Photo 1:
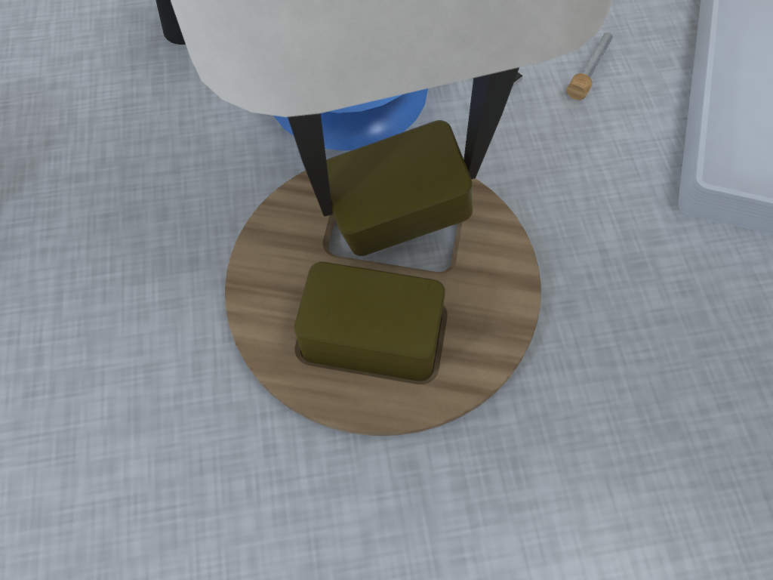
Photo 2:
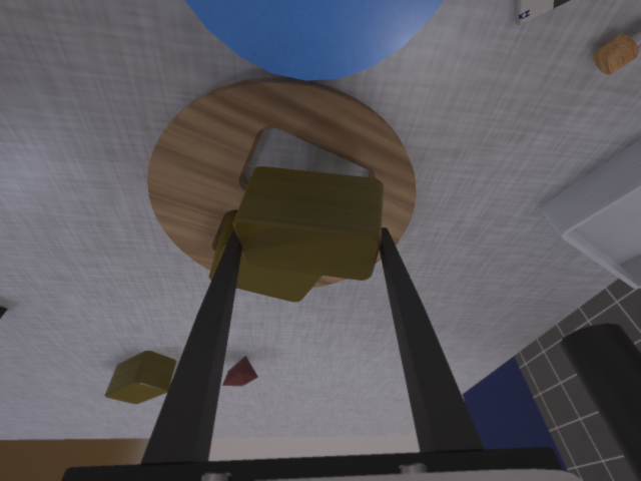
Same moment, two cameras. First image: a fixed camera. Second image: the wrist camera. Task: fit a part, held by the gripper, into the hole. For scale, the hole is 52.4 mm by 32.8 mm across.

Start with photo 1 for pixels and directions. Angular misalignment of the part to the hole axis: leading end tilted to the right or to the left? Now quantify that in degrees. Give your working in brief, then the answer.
Leading end at [403, 204]
20 mm back along its center line: [397, 183]
If it were straight, that would be at [403, 174]
The difference has a component of 6.7 px to the left
At about 2.64 px/mm, that's 6.7 / 2.64 = 2.5 mm
Its tail end leans asin(2.5 / 20) = 7° that way, so its leading end points to the right
Answer: 7° right
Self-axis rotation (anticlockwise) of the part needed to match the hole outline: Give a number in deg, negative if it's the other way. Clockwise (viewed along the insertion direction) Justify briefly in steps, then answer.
Across its leading end, its midline runs from [345, 224] to [461, 183]
Matched to the hole, that would run from [343, 197] to [463, 210]
So it's rolled about 27° anticlockwise
Answer: -27
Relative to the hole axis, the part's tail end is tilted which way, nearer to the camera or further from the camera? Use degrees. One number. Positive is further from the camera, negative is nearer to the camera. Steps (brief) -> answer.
Leading end at [403, 204]
20 mm back along its center line: [397, 183]
If it were straight, that would be at [403, 174]
The difference has a component of 8.8 px nearer to the camera
At about 2.16 px/mm, that's 8.8 / 2.16 = 4.1 mm
Its tail end leans asin(4.1 / 20) = 12° that way, so its leading end points further from the camera
Answer: -12
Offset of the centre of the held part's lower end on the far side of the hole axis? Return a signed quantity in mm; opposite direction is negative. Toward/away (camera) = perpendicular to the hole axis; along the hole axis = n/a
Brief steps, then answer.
Photo 1: leading end at [403, 204], hole at [393, 228]
Photo 2: leading end at [317, 198], hole at [307, 181]
Let g be the gap along the axis, d the offset away from photo 1's camera, and s the offset to the right in photo 1
s ≈ 3.6 mm
In photo 1 it looks 9.8 mm out along the axis: 0.53 g + 0.85 d - 0.01 s = 9.8
In photo 2 it looks 7.3 mm out along the axis: 0.59 g - 0.77 d + 0.25 s = 7.3
Solving: g = 14.3 mm, d = 2.7 mm
Answer: +2.7
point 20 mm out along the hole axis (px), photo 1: [394, 201]
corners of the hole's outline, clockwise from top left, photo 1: [341, 187], [460, 205], [449, 271], [324, 251]
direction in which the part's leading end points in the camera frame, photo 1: [0.13, 0.26, 0.96]
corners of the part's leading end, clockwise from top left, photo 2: [254, 165], [383, 179], [372, 227], [265, 214]
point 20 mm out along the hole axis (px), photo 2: [307, 210]
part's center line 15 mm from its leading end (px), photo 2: [311, 227]
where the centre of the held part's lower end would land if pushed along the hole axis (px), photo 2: [316, 178]
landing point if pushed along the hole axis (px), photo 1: [402, 223]
